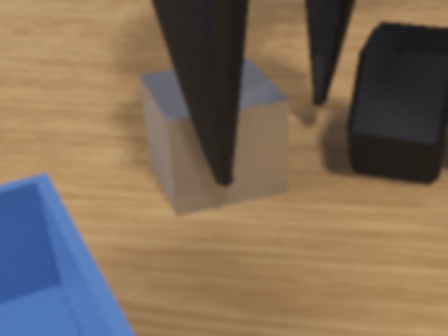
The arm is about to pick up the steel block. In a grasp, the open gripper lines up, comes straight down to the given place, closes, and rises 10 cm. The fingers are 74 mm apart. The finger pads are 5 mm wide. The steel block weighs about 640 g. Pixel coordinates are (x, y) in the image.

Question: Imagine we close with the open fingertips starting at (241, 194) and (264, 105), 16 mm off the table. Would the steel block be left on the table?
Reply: Yes.
